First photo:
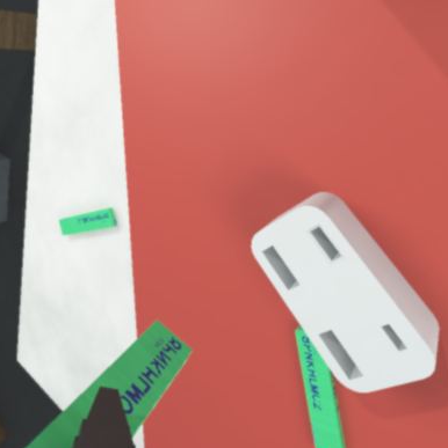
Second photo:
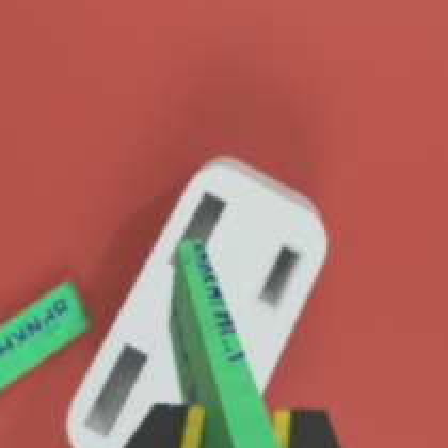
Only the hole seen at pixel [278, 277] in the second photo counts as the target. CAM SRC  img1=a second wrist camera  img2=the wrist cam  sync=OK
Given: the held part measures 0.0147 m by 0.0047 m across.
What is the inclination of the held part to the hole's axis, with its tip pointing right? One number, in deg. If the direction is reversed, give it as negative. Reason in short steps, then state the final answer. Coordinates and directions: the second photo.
Tip at (185,281)
30 mm back along its center line: (208,369)
If it were straight, that would be at (160,338)
The difference has a component of 49.3 px right
At about 7.01 px/mm, that's 49.3 / 7.01 = 7.0 mm
Its rear end leans asin(7.0 / 30) = 13° that way, so its tip points left
Answer: -13

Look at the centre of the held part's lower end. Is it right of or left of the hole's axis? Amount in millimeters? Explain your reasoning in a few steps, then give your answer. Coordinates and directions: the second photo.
Tip at (185,281), hole at (278,277)
Gap along the axis ≈ 84.1 mm
Pushed straight in, it lands at (218,203)
Its miss has a component of 63.0 px left
Scale that way ≈ 3.39 px/mm
Offset = 63.0 / 3.39 = 18.6 mm
Answer: Left, 18.6 mm

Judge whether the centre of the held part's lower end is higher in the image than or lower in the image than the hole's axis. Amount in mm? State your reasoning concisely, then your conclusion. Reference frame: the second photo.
Tip at (185,281), hole at (278,277)
Gap along the axis ≈ 84.1 mm
Pushed straight in, it lands at (218,203)
Its miss has a component of 75.6 px up in the image
Scale that way ≈ 3.73 px/mm
Offset = 75.6 / 3.73 = 20.3 mm
Answer: Higher, 20.3 mm

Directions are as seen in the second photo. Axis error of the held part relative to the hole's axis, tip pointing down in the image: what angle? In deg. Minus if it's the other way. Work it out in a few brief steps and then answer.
Tip at (185,281)
30 mm back along its center line: (208,369)
If it were straight, that would be at (160,338)
The difference has a component of 35.4 px down in the image
At about 7.95 px/mm, that's 35.4 / 7.95 = 4.5 mm
Its rear end leans asin(4.5 / 30) = 9° that way, so its tip points up in the image
Answer: -9

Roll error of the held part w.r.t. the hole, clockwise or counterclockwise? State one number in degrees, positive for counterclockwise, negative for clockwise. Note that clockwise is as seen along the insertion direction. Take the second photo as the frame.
+25

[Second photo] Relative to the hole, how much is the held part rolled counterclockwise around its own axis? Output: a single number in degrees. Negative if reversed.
+25
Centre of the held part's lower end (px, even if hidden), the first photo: (172,338)
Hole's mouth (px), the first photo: (324,244)
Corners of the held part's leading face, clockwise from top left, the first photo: (158,321), (190,348), (186,356), (154,329)
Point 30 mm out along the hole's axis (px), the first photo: (303,270)
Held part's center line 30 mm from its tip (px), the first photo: (128,390)
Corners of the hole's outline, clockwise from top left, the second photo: (283,246), (299,255), (274,308), (257,299)
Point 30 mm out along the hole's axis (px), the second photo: (279,309)
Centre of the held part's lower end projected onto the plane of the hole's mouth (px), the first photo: (270,249)

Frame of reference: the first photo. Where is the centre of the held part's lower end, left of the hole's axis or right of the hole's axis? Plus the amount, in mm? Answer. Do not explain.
Left, 25.6 mm
